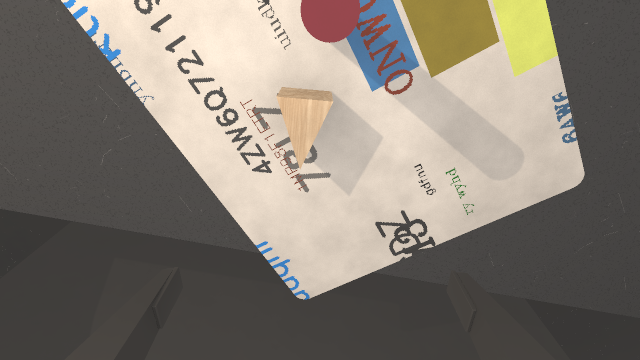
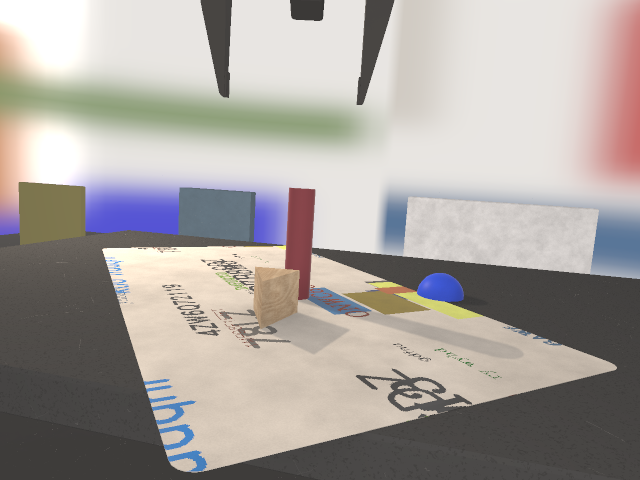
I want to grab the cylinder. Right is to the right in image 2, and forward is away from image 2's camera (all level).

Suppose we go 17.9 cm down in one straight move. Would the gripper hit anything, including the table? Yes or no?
Yes
